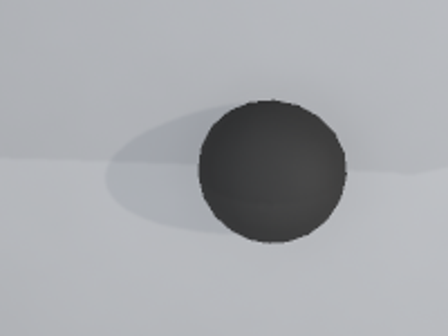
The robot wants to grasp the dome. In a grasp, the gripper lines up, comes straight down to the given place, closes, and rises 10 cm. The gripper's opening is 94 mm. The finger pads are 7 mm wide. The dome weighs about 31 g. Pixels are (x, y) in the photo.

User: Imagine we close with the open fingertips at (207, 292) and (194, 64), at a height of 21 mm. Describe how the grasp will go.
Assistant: The fingers miss it, and close on air.
